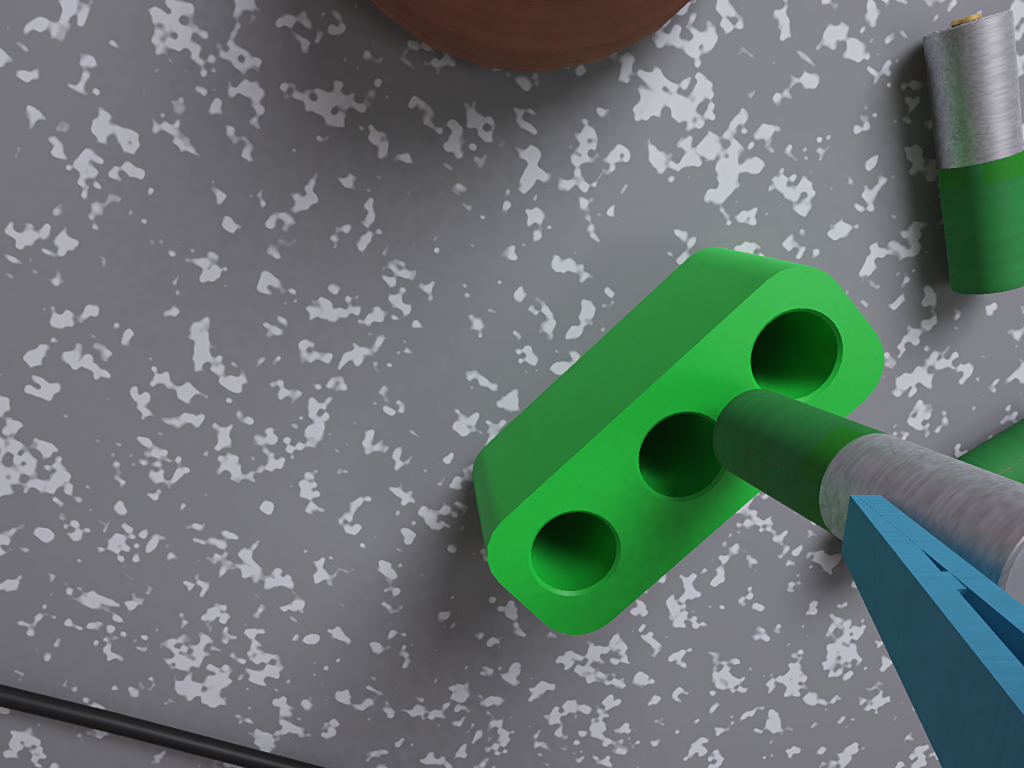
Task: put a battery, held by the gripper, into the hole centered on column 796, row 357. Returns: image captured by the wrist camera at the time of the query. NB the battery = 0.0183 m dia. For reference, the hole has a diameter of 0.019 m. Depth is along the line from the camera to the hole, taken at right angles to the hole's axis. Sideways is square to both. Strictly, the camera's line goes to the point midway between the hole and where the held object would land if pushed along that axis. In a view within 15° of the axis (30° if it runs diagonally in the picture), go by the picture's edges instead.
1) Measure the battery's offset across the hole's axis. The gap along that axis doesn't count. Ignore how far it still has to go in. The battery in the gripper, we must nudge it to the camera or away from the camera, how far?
Away from the camera, 4 mm.

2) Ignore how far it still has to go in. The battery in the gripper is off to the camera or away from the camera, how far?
To the camera, 4 mm.

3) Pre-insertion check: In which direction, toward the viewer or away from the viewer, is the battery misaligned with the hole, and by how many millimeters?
Toward the viewer, 4 mm

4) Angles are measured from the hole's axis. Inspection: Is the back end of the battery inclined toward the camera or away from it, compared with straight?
The back end is inclined 5° away from the camera.

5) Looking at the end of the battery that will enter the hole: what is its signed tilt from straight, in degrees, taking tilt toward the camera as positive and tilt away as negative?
5°

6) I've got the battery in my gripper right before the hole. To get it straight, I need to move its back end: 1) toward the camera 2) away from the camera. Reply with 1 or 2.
1

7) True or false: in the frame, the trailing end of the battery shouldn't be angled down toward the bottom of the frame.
False

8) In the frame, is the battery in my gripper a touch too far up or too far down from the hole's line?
down
